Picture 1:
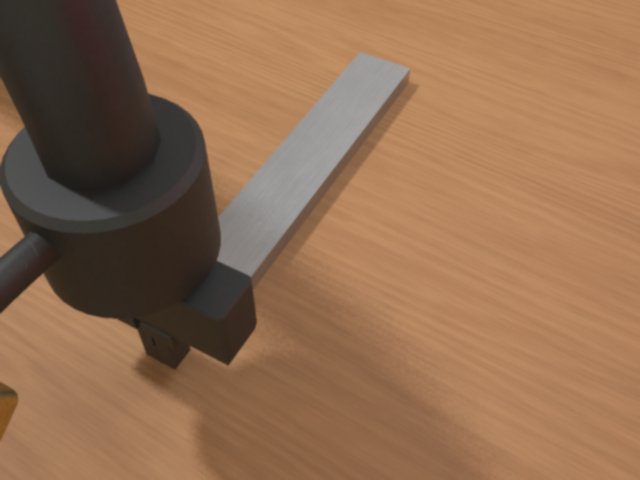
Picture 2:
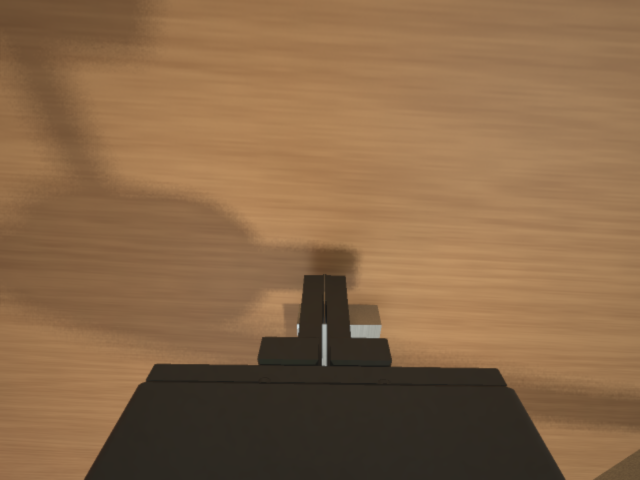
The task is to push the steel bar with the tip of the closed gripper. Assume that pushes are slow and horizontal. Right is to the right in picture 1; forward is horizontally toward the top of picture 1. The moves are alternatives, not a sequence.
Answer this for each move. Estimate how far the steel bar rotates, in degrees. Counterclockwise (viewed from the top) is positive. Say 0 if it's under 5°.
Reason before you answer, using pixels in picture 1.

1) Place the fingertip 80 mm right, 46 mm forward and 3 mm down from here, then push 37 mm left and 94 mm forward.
Center of mass: [298, 174]
Path: [321, 284] to [264, 168]
Looking along the push, its line passes 19 mm left of the center of mass.
Pushing on the left turns it clockwise.
Answer: -21

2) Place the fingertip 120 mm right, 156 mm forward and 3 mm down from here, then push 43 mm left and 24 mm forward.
Center of mass: [298, 174]
Path: [380, 152] to [317, 128]
Looking along the push, its line passes 47 mm right of the center of mass.
Pushing on the right turns it counterclockwise.
Answer: 18

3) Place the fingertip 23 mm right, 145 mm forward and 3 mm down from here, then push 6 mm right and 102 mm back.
Center of mass: [298, 174]
Path: [234, 163] to [231, 289]
Looking along the push, its line passes 42 mm right of the center of mass.
Pushing on the right turns it counterclockwise.
Answer: 14

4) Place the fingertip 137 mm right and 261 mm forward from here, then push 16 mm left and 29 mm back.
Center of mass: [298, 174]
Path: [394, 54] to [375, 78]
The line of the push goes through the center of mass.
That leaves almost no lever to turn it.
Answer: 0

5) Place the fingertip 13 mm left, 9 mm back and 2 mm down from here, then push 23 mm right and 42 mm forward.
Center of mass: [298, 174]
Path: [142, 369] to [195, 302]
The line of the push goes through the center of mass.
That leaves almost no lever to turn it.
Answer: 0
